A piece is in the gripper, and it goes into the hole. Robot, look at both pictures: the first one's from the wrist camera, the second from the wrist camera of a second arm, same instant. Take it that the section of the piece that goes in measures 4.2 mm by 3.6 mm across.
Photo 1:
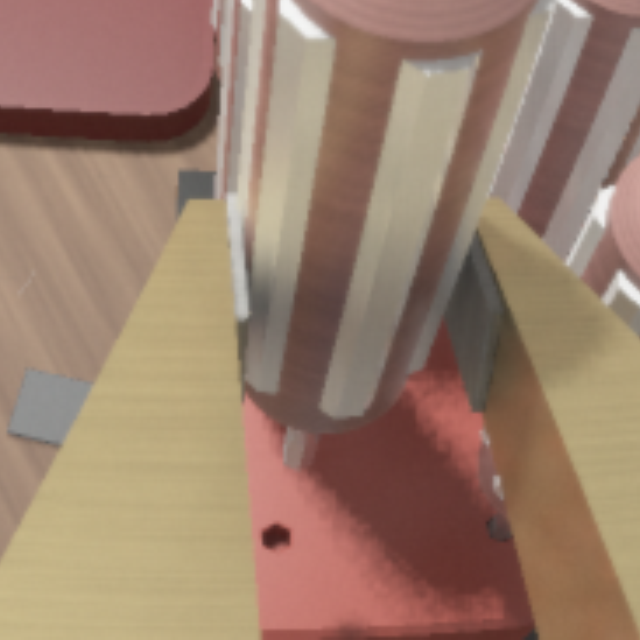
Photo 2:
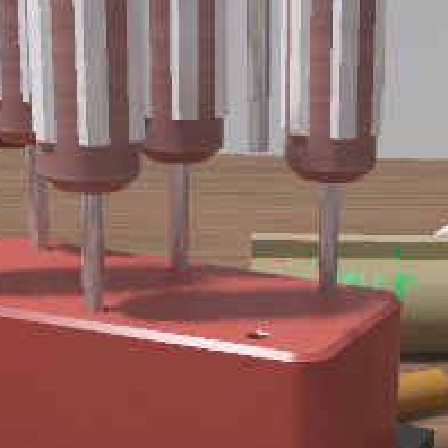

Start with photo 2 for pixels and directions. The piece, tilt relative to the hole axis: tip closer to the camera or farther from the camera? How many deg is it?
0°

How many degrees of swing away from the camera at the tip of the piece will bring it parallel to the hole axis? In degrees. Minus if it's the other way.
0

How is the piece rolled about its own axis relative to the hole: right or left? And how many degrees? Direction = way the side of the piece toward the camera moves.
Hard to tell from this view: probably between 20° left and 10° right. A closer look or another angle would help.

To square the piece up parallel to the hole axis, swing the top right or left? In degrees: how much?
0°
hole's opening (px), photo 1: (276, 537)
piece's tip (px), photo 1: (297, 457)
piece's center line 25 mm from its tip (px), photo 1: (315, 382)
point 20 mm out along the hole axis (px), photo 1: (287, 497)
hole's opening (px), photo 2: (257, 335)
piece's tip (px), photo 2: (258, 150)
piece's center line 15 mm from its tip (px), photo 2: (258, 68)
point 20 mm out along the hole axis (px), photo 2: (258, 235)
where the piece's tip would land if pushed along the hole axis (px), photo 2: (256, 335)
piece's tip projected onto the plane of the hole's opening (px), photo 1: (276, 537)
